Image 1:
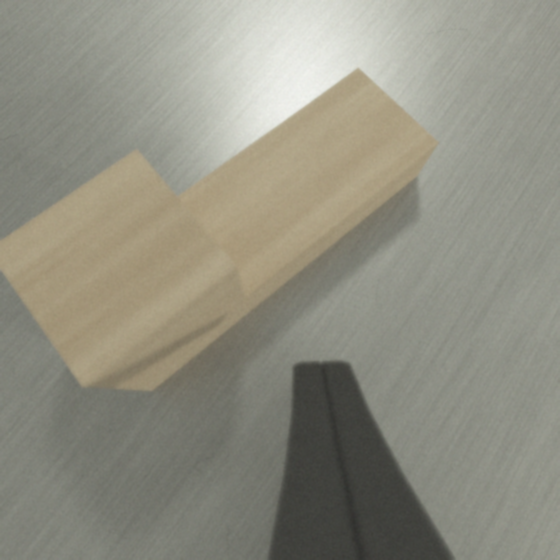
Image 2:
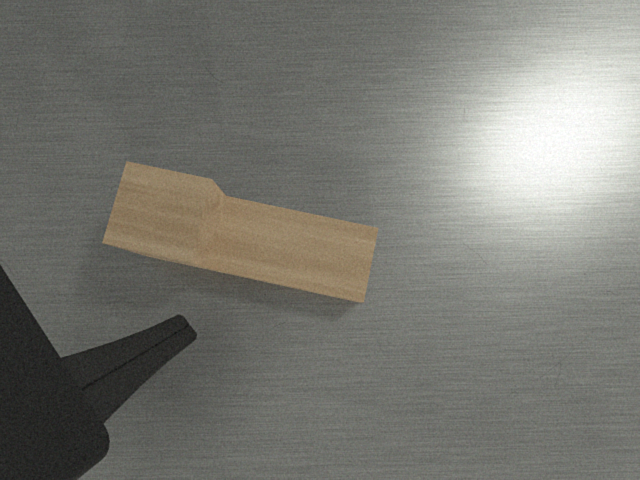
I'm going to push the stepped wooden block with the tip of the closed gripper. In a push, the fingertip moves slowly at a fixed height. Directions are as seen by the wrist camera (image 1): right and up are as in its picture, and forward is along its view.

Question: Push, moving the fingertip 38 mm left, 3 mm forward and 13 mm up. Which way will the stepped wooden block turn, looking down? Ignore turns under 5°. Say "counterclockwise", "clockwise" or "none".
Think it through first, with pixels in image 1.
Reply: The push goes from (320, 368) to (145, 306).
In image 1, it goes mostly left.
The center of mass is at (225, 237). Projected to the push's height, it's at (219, 216).
The push's line passes below the center of mass.
Pushing left, below the center of mass, turns it clockwise.
Answer: clockwise
